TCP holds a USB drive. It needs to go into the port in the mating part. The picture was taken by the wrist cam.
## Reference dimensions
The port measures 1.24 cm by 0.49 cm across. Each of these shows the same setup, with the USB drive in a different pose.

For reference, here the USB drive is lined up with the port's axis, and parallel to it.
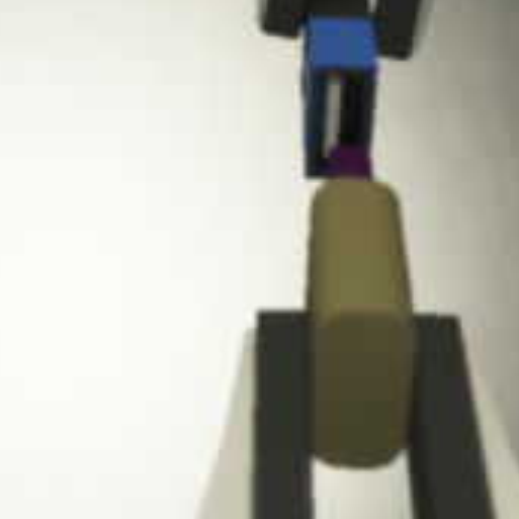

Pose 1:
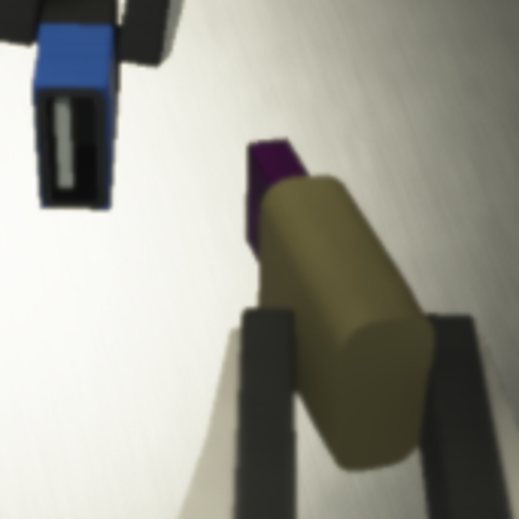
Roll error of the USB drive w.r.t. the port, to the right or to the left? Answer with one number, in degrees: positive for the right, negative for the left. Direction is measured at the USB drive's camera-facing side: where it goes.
0.0

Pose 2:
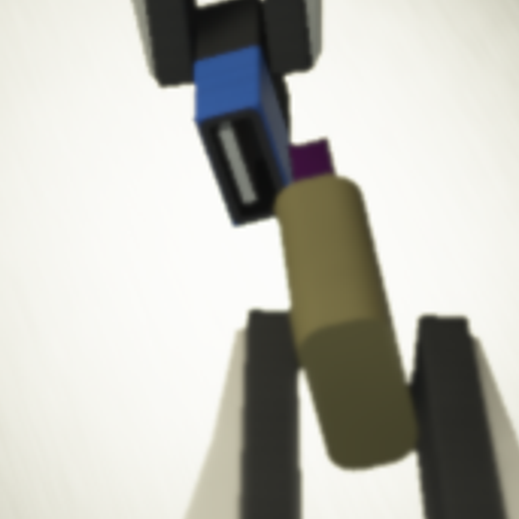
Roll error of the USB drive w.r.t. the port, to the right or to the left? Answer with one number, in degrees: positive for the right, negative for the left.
2.9

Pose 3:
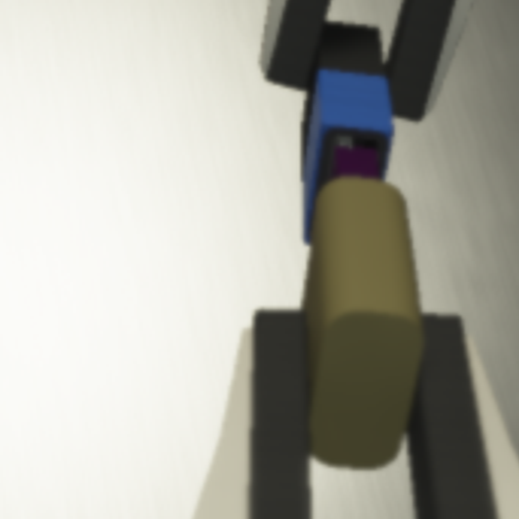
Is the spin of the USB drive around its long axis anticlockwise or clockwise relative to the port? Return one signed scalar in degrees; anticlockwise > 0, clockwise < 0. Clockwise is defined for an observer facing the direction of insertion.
0.0

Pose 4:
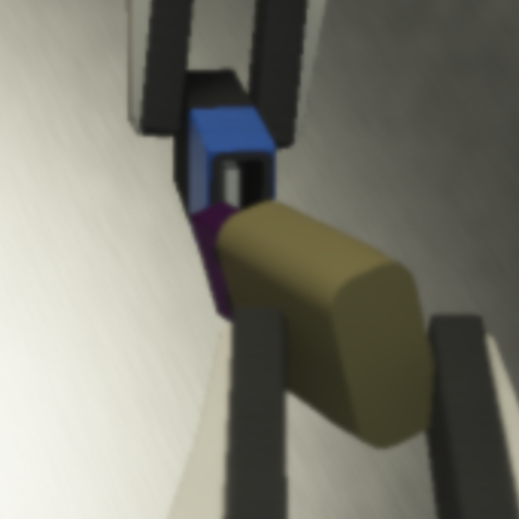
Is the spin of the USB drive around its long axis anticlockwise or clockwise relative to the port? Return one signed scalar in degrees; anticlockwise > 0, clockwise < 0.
14.0

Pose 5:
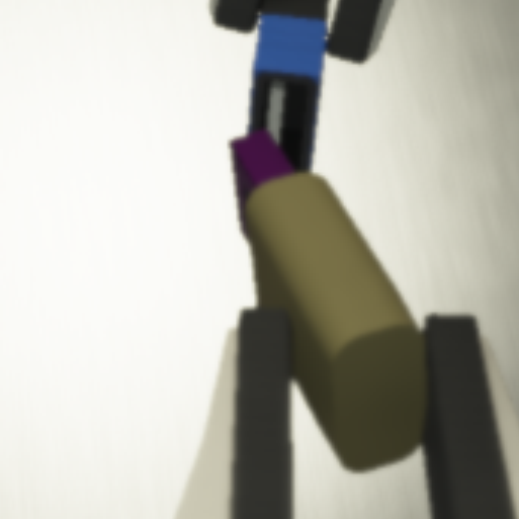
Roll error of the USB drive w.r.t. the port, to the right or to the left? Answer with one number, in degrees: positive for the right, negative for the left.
-10.1

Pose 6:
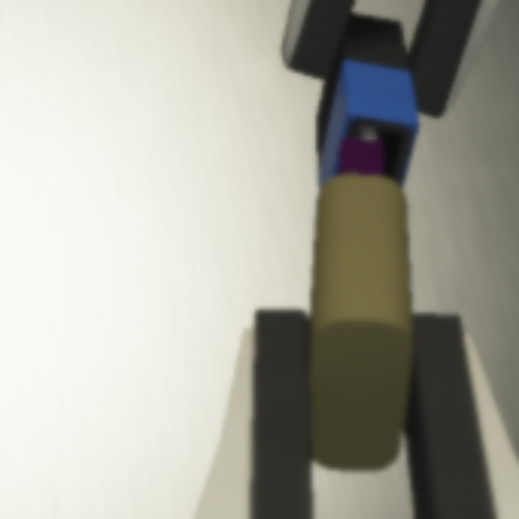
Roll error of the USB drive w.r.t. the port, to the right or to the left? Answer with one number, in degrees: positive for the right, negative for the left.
-8.0

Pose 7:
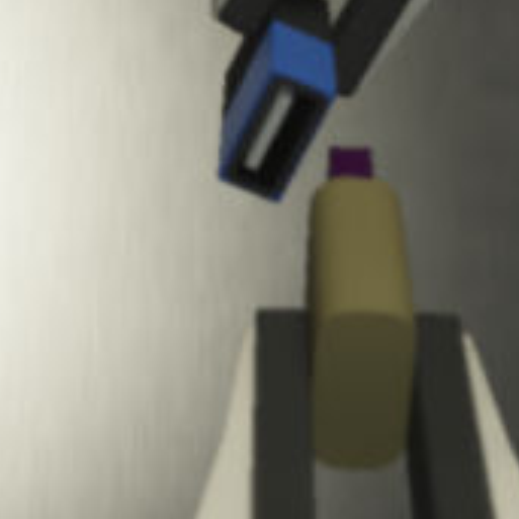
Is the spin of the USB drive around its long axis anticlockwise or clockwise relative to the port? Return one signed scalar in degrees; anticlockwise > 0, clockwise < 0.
22.7
